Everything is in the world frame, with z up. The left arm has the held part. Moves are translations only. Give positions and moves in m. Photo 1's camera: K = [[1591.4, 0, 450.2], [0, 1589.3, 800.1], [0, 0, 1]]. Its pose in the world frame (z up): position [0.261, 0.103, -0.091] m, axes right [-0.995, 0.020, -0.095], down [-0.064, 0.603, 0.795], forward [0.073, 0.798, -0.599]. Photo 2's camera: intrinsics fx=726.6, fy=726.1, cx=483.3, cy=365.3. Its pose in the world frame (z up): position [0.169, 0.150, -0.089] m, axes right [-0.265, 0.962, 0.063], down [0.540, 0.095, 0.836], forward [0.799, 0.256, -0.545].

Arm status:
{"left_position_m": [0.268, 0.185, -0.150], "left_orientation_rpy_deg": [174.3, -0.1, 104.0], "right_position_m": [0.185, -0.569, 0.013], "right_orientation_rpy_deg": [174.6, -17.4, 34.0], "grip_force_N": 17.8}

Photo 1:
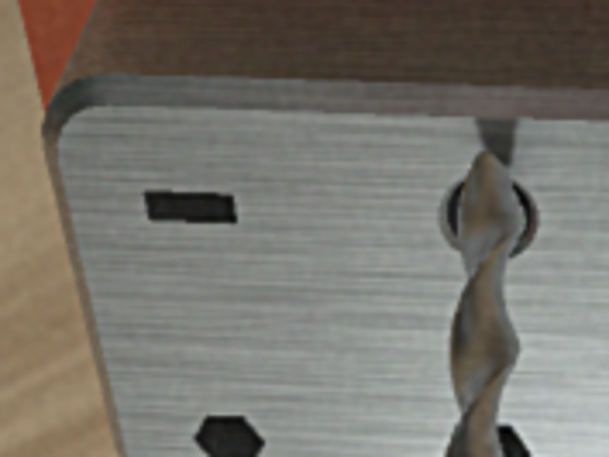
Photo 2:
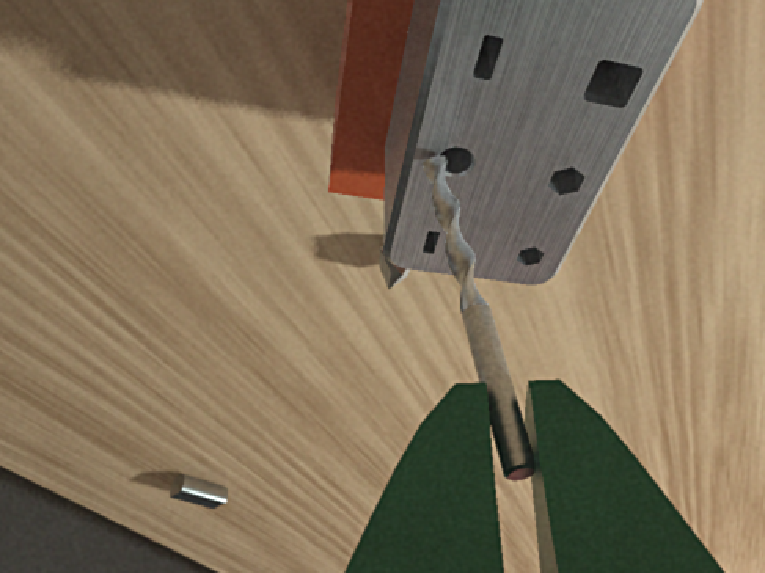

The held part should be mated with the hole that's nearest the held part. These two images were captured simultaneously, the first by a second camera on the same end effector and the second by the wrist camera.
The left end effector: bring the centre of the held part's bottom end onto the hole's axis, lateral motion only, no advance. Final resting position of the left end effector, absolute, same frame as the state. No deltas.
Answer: [0.269, 0.190, -0.150]
